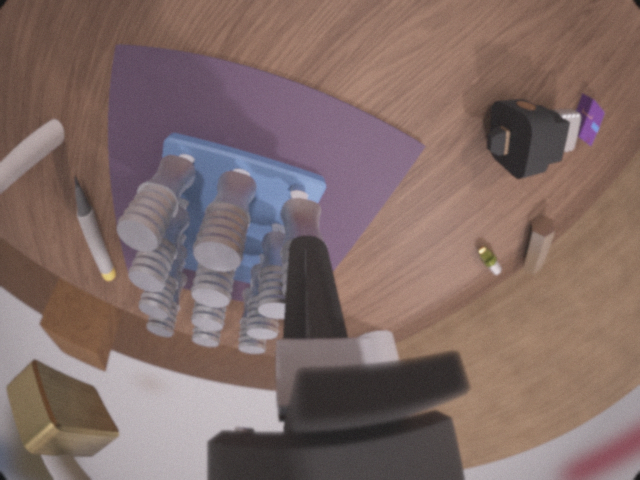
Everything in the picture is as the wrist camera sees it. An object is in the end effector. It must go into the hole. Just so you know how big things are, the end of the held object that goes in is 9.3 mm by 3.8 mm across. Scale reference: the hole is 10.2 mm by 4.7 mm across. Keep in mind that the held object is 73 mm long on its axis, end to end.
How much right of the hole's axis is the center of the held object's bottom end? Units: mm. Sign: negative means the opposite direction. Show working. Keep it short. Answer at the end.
Tip at (298, 186), hole at (296, 189)
Gap along the axis ≈ 0.4 mm
Pushed straight in, it lands at (298, 186)
Its miss has a component of 2.7 px right
Scale that way ≈ 1.64 px/mm
Offset = 2.7 / 1.64 = 1.6 mm
Final answer: +1.6
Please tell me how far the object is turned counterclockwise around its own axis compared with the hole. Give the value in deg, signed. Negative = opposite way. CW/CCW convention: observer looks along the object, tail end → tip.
+5
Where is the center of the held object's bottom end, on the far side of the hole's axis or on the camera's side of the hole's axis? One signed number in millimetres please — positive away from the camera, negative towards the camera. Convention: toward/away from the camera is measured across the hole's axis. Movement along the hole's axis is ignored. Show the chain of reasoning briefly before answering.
Tip at (298, 186), hole at (296, 189)
Gap along the axis ≈ 0.4 mm
Pushed straight in, it lands at (298, 186)
Its miss has a component of 3.0 px towards the camera
Scale that way ≈ 1.37 px/mm
Offset = 3.0 / 1.37 = 2.2 mm
Final answer: -2.2
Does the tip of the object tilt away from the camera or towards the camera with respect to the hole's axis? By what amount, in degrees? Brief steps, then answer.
If it were straight, the object would be seen about 33° from end-on
It's seen about 37° from end-on
Its tail end leans 37 - 33 = 4° away from the camera, so its tip points towards the camera
Final answer: Towards, 4 deg
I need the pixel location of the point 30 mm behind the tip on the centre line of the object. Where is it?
(301, 221)
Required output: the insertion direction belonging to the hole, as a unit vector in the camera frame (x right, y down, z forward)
[-0.09, -0.71, 0.70]
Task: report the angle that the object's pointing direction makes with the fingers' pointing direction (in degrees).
6 deg
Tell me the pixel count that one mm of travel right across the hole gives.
1.6
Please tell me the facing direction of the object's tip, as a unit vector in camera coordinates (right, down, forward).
[-0.11, -0.76, 0.65]
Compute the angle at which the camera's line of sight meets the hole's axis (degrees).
33 deg
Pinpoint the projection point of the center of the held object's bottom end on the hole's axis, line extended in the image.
(296, 189)
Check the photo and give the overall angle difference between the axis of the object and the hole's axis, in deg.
4 deg
